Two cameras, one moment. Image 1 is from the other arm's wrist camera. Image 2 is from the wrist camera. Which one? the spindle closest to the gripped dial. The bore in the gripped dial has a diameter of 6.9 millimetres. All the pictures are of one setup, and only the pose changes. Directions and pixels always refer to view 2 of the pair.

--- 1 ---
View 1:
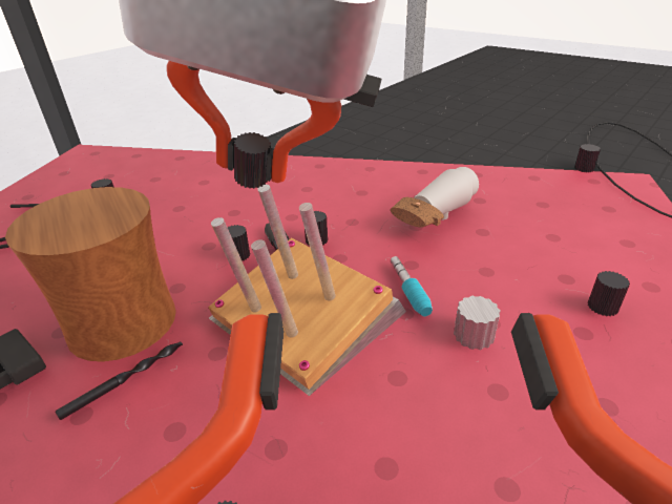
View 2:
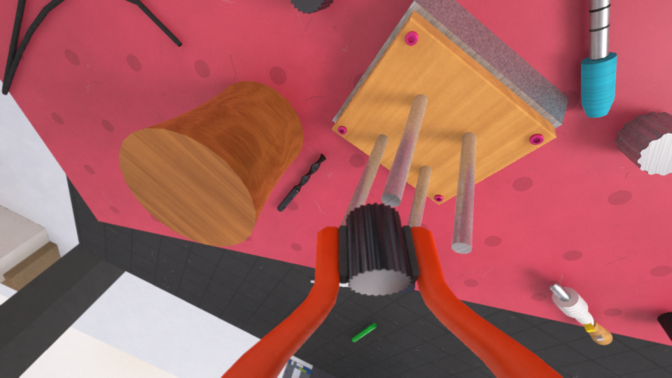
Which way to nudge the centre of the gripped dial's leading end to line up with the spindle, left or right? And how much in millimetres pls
Right, 3.7 mm

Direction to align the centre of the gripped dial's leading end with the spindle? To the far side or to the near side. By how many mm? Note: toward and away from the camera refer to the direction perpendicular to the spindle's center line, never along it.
Near side, 2.2 mm

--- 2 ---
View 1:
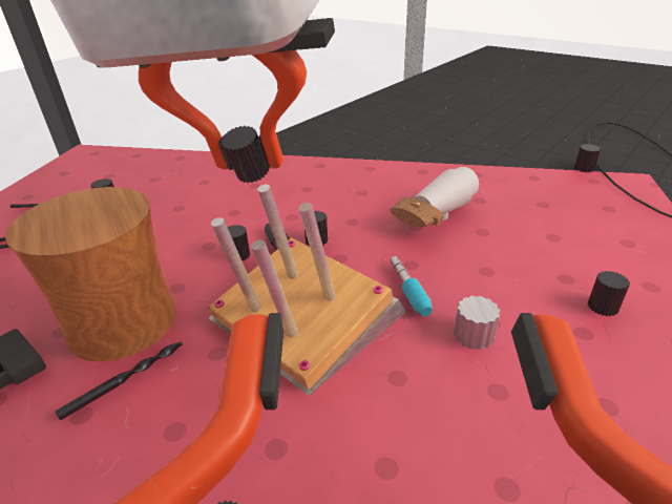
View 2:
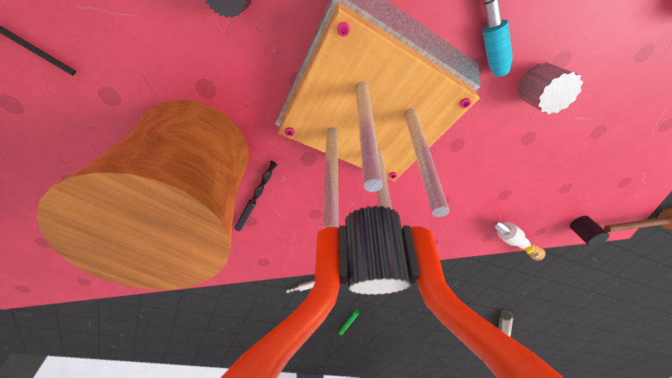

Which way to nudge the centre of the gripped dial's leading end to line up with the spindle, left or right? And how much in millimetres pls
Right, 1.7 mm

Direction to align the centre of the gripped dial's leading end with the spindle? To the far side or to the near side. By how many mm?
Near side, 2.0 mm

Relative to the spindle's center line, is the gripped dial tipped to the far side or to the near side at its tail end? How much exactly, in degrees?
Far side, 9.1°
